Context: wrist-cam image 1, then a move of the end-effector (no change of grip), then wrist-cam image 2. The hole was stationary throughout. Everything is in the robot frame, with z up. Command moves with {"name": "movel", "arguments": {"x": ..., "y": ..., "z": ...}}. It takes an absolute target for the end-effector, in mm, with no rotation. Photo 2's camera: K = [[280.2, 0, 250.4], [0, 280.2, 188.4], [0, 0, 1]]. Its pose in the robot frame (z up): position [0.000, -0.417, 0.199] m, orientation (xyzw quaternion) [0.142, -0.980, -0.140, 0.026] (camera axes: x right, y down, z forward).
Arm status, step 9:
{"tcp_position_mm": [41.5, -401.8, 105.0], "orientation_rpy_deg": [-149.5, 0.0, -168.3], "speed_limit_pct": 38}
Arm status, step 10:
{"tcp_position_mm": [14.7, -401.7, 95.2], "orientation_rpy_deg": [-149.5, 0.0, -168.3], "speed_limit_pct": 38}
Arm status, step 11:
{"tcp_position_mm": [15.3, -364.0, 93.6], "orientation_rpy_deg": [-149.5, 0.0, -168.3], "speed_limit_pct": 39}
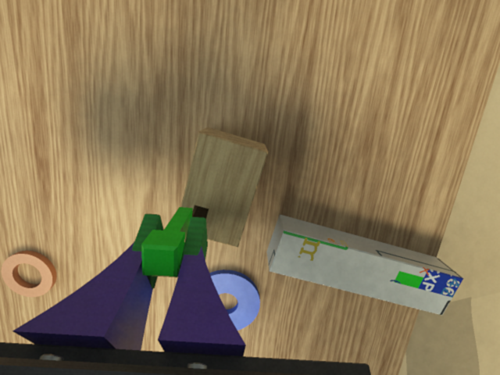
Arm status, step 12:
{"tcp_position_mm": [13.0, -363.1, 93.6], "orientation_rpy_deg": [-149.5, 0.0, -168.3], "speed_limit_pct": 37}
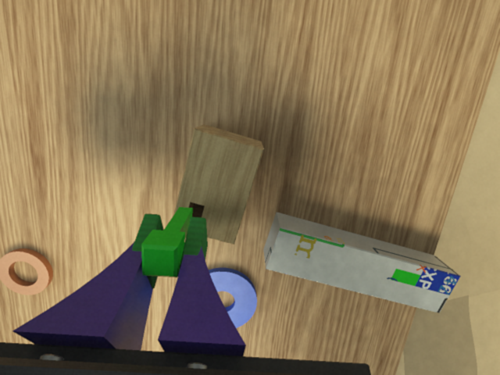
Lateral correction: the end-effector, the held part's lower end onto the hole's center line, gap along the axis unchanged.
{"name": "movel", "arguments": {"x": 9.7, "y": -363.4, "z": 93.6}}

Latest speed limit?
37%
